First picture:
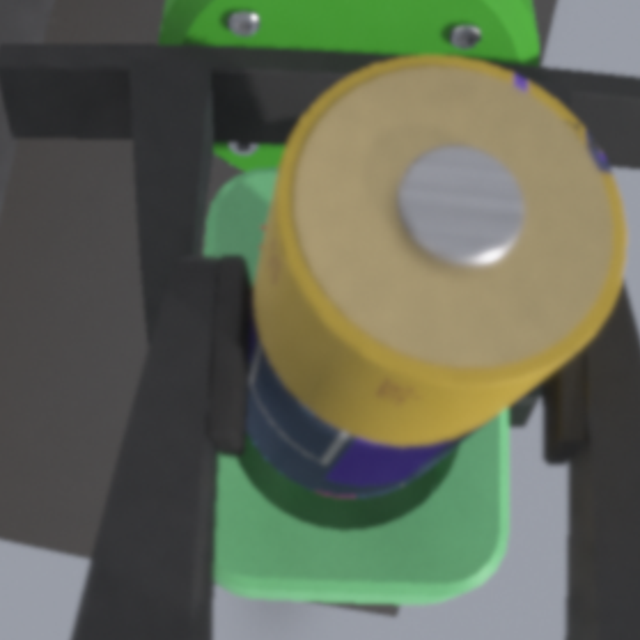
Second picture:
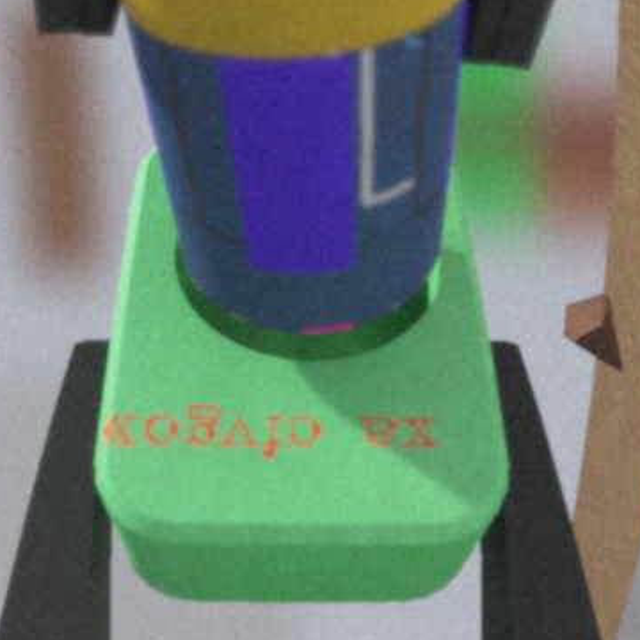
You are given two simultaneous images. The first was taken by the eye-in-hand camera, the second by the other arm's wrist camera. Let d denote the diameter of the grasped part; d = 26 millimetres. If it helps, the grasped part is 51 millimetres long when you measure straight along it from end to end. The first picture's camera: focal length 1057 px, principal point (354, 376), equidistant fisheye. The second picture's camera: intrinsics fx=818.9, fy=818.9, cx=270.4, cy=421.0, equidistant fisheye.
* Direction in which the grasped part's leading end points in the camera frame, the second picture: [0.08, 0.50, 0.86]
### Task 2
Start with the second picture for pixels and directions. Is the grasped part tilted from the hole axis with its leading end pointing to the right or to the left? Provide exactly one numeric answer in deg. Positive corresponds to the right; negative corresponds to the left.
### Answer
5
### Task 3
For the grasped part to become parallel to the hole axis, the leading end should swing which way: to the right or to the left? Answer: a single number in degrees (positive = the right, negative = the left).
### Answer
-5
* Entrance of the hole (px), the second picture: (308, 250)
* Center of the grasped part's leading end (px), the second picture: (311, 231)
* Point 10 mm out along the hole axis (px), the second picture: (312, 182)
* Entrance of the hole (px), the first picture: (346, 411)
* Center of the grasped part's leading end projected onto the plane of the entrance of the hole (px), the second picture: (309, 263)
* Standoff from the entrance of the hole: 5 mm
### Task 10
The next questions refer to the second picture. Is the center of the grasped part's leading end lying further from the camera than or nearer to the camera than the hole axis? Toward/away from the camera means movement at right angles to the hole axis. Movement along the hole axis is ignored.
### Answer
Nearer
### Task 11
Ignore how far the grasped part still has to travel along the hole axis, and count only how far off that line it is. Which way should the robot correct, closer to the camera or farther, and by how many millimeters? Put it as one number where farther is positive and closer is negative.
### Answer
+2 mm
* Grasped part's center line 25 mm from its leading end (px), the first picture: (391, 318)
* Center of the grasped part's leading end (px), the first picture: (349, 386)
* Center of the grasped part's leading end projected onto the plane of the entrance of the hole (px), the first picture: (346, 397)
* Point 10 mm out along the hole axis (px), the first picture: (352, 390)
